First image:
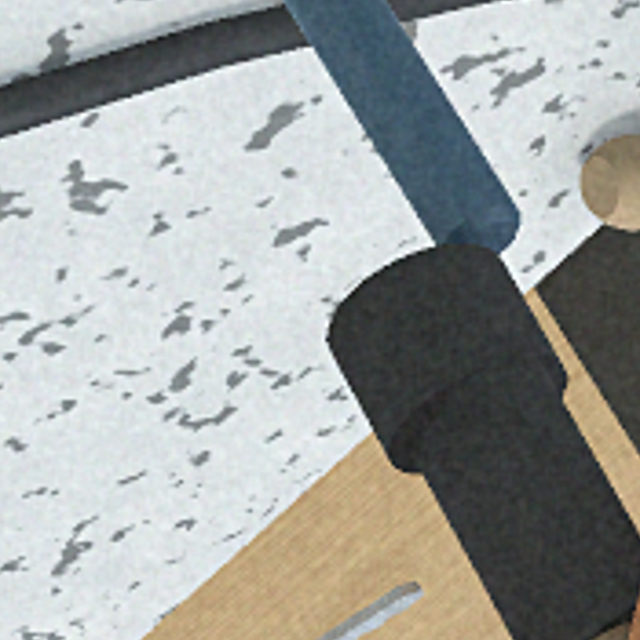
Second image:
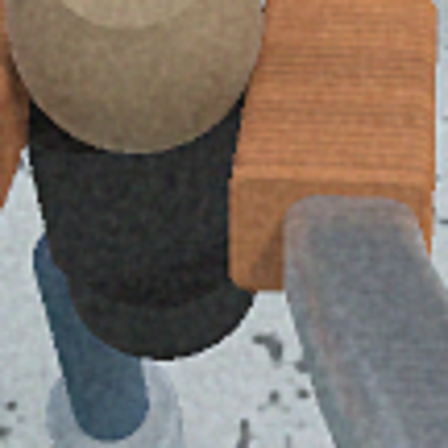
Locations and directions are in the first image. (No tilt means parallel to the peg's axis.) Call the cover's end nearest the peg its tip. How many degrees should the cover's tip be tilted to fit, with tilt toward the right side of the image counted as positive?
-2°
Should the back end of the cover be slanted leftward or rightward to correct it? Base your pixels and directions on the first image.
It should be slanted rightward.
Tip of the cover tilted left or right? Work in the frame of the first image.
Right
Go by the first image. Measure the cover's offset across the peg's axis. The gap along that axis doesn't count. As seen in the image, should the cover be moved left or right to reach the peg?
Right
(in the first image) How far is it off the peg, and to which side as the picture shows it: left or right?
6.7 mm to the left
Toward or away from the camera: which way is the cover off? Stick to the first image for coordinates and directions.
Away from the camera
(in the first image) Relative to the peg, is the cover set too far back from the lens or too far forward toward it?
Too far back from the lens, 1.3 mm.
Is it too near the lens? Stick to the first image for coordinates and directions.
No
